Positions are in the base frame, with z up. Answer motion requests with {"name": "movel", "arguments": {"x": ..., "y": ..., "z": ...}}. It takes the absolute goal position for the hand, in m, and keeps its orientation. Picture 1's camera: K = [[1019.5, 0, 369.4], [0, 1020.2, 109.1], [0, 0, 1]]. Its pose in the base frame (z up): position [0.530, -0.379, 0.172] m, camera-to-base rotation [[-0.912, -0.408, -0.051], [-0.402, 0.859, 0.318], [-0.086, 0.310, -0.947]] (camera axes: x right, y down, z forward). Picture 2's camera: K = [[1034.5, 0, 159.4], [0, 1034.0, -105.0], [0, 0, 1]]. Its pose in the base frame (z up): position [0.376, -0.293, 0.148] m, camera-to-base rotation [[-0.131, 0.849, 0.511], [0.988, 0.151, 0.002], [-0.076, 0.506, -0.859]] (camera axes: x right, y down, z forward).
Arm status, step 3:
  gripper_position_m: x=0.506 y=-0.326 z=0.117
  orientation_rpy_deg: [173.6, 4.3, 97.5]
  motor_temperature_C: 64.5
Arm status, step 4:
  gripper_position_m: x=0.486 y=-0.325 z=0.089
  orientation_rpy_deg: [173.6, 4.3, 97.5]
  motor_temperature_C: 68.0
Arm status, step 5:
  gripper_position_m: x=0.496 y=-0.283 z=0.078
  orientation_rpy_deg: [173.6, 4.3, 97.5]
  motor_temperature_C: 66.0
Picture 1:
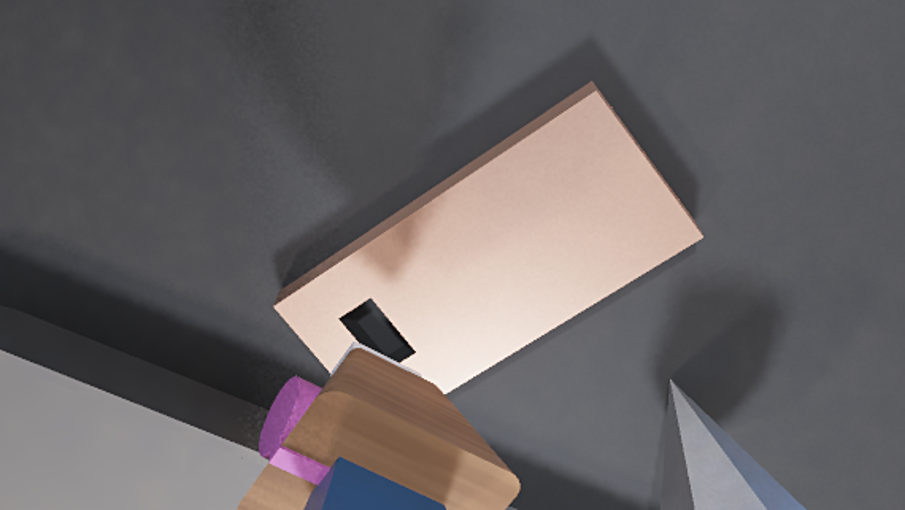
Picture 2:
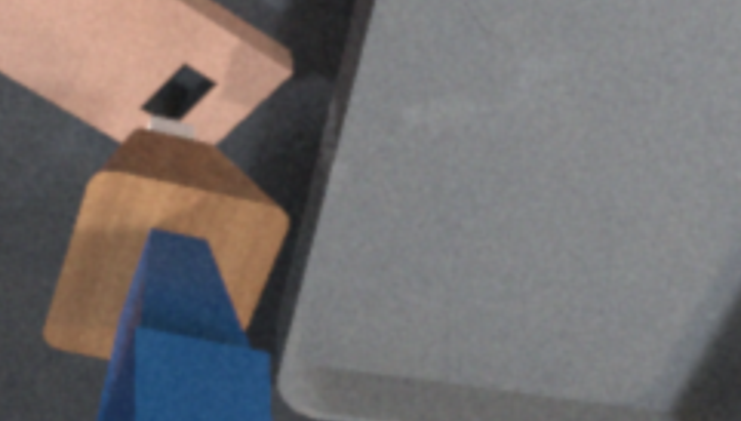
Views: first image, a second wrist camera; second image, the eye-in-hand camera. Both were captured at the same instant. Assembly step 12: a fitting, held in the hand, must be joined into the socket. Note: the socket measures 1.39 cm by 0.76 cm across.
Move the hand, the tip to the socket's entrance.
{"name": "movel", "arguments": {"x": 0.496, "y": -0.281, "z": 0.064}}
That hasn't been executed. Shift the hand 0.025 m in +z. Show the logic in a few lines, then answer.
Now at x=0.496 y=-0.283 z=0.078
Move by x=0.000 y=0.000 z=0.025
x: 0.496 + 0.000 = 0.496
y: -0.283 + 0.000 = -0.283
z: 0.078 + 0.025 = 0.103
Answer: {"name": "movel", "arguments": {"x": 0.496, "y": -0.283, "z": 0.103}}
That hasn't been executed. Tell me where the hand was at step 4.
x=0.486 y=-0.325 z=0.089
